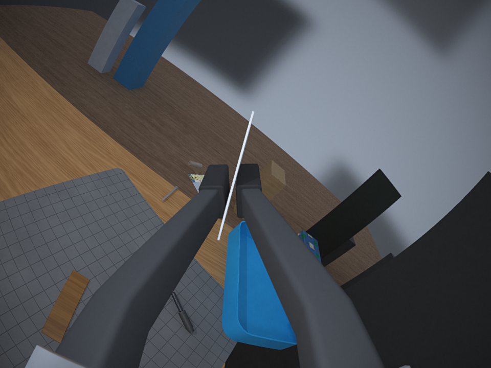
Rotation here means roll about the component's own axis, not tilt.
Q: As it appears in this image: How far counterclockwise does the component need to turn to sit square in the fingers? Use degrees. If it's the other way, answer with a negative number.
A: 16.5
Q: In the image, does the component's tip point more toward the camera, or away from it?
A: Away
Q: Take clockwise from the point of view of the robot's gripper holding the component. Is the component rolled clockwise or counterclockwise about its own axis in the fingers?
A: Clockwise
